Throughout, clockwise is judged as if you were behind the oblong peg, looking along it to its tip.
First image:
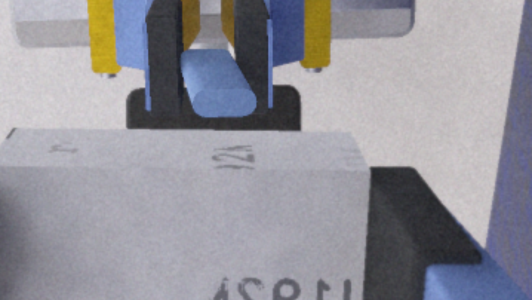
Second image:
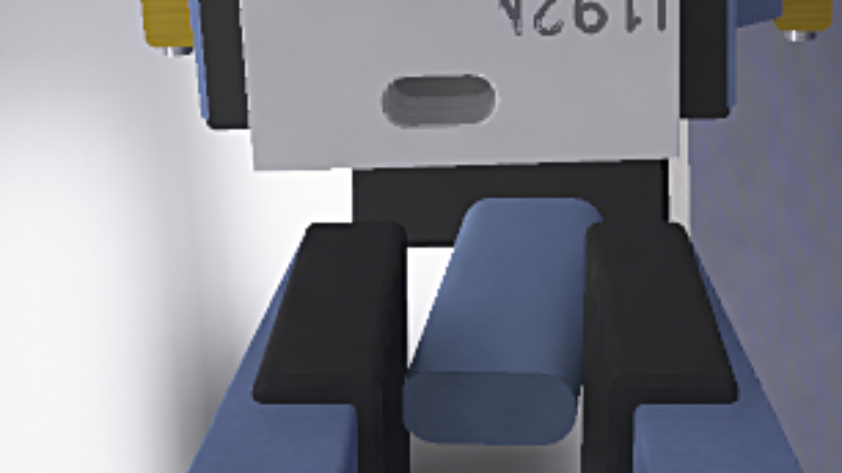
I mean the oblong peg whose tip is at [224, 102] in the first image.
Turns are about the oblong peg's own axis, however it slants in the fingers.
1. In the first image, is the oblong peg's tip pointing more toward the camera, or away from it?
toward
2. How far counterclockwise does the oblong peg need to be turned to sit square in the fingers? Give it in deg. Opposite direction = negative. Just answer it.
-2.0
